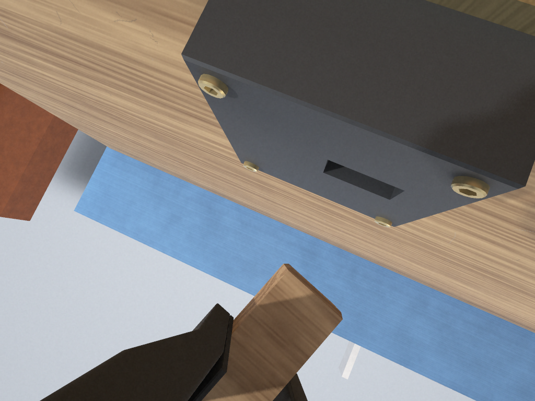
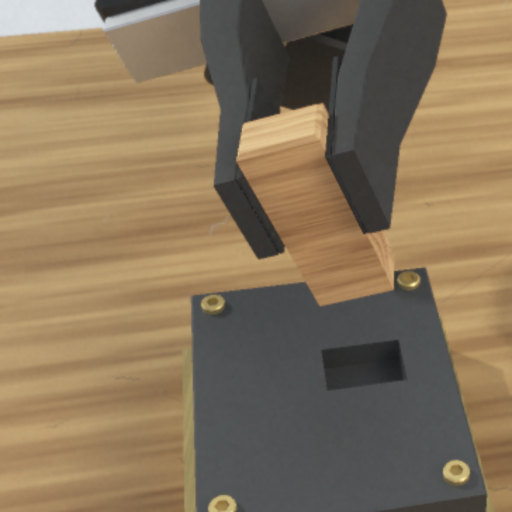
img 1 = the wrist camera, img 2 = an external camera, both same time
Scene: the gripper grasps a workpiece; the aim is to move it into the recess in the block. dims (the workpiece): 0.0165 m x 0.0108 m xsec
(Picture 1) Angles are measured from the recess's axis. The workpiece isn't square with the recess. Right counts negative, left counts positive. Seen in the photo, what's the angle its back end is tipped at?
18°

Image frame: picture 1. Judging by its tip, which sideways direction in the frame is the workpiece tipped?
Right

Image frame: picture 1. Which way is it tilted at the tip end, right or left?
right

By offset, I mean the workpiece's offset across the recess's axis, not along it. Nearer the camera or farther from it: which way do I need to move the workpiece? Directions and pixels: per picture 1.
Nearer the camera.

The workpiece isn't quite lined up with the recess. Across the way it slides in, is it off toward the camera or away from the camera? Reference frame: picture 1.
away

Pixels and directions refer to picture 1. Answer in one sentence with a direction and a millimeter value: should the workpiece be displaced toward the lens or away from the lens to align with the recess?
It should be displaced 1.5 mm toward the lens.
